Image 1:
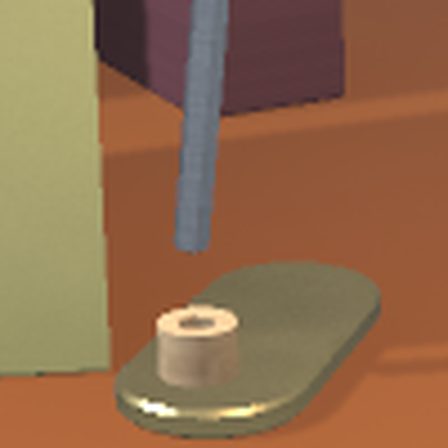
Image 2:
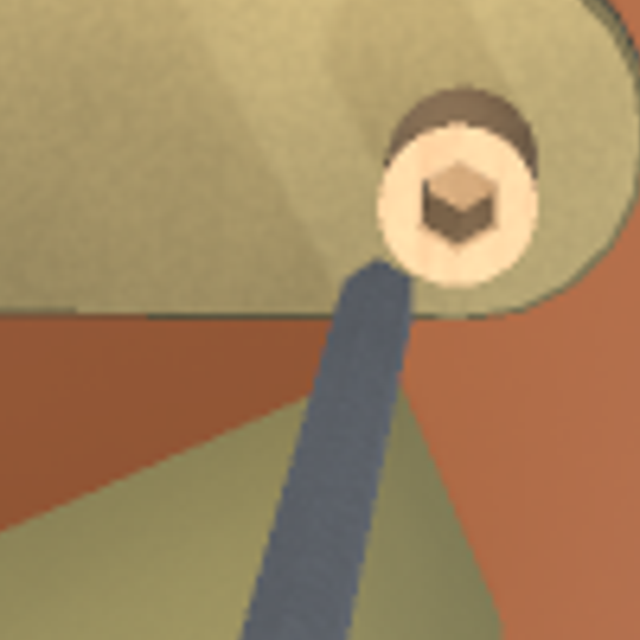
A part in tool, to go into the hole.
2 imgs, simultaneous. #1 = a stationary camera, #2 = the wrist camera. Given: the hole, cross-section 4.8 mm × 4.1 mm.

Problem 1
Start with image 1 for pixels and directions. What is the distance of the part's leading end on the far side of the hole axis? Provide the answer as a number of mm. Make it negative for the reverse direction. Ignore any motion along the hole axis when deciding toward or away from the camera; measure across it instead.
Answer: 4.5

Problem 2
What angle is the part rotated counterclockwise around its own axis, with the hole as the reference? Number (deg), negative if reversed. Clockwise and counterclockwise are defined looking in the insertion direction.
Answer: 2

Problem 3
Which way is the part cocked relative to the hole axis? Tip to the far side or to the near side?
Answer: far side

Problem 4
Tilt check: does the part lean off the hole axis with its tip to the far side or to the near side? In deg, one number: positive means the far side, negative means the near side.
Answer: 2

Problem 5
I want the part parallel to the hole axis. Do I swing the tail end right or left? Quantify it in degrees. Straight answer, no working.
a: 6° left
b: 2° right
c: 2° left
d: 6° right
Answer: a

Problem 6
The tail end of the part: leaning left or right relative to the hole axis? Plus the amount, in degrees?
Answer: right, 6°

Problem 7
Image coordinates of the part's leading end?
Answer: (190, 247)

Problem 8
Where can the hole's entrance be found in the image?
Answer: (197, 321)

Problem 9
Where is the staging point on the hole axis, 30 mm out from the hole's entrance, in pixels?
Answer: (188, 70)

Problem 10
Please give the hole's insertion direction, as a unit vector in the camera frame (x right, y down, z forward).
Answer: [0.04, 0.95, 0.31]

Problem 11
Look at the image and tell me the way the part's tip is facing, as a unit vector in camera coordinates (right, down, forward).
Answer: [-0.07, 0.93, 0.35]

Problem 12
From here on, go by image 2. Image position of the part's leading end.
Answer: (378, 297)

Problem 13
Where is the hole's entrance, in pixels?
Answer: (457, 205)

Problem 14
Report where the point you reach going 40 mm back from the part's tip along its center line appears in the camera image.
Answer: (302, 607)

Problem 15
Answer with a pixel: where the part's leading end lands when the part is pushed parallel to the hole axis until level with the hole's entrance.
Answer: (388, 241)

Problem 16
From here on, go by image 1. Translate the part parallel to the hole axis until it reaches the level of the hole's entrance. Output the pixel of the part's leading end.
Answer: (192, 307)

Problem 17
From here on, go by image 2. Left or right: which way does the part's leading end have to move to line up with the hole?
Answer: right

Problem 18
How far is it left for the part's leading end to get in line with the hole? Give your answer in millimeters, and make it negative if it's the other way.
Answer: -3.7

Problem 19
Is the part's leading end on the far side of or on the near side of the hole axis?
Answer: far side

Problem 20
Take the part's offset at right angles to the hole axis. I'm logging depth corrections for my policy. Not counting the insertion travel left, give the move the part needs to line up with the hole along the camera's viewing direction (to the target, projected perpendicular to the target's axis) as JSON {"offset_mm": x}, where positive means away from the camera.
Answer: {"offset_mm": -2.6}

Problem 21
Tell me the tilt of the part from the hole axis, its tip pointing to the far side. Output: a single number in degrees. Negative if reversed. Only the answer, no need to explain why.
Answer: 7

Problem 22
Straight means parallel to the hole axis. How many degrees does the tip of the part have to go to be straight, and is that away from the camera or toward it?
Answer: 7°, toward the camera
